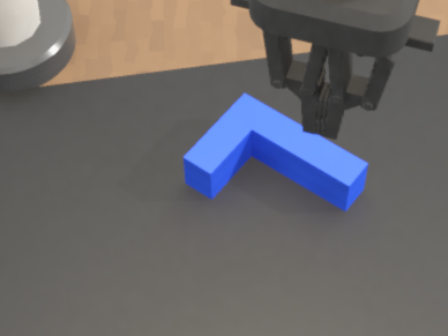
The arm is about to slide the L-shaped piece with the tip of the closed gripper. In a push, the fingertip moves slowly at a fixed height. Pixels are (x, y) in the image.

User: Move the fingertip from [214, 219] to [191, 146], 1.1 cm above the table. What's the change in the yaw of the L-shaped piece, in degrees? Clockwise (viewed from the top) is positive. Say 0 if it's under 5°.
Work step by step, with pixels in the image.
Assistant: In the image, it goes mostly up.
The center of mass is at [270, 153].
The push's line passes left of the center of mass.
Pushing up, left of the center of mass, turns it clockwise.
Answer: 33
